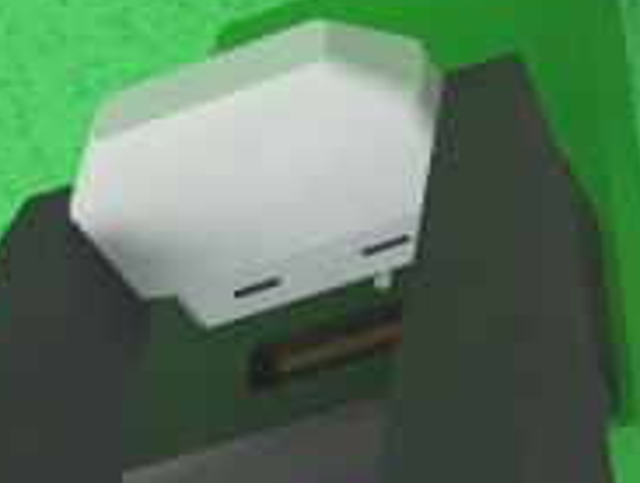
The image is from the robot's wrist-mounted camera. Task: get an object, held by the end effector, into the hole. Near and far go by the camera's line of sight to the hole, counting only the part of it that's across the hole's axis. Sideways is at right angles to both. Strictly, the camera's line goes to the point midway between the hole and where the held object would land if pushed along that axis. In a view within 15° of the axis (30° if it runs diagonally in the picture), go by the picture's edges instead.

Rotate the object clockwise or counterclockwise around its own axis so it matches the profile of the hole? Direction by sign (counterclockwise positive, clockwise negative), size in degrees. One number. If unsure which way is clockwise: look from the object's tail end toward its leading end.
0.0
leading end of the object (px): (337, 262)
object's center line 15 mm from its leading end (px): (260, 153)
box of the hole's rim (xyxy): [247, 265, 524, 388]
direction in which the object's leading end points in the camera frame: [0.38, 0.67, 0.63]
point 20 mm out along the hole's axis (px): (286, 190)
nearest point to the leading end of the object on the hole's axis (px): (337, 263)
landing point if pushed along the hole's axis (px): (383, 327)
